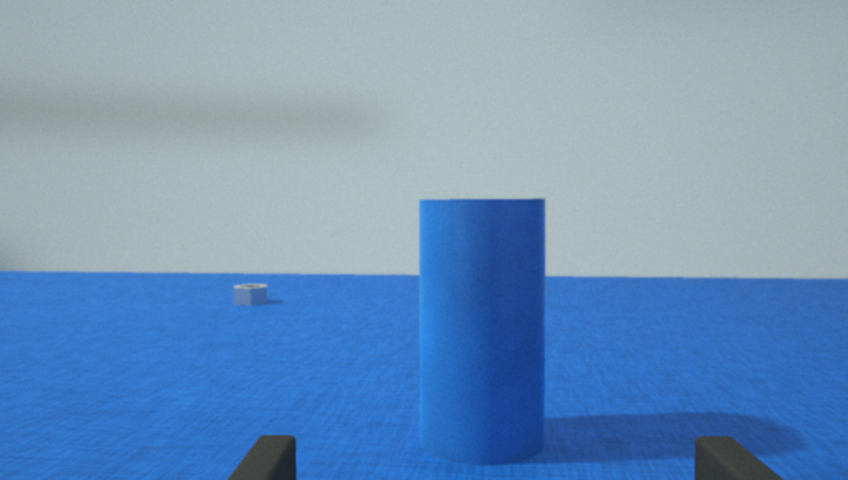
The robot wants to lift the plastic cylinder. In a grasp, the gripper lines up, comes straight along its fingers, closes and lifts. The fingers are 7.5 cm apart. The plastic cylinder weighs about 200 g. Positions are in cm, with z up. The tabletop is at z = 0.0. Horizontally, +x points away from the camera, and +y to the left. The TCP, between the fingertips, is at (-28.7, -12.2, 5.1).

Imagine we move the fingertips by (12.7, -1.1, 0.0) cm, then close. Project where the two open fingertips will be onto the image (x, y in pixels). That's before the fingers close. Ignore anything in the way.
(389, 333) and (586, 333)

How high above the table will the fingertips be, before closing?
5.1 cm

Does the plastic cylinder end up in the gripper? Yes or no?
No

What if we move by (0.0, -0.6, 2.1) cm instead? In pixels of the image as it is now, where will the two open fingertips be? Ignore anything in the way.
(325, 360) and (725, 360)

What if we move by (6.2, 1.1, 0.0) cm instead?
(299, 380) and (564, 380)

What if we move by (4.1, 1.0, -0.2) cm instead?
(288, 412) and (586, 412)

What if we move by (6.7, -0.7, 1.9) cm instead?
(362, 311) and (622, 310)

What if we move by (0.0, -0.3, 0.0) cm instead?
(314, 468) and (712, 470)
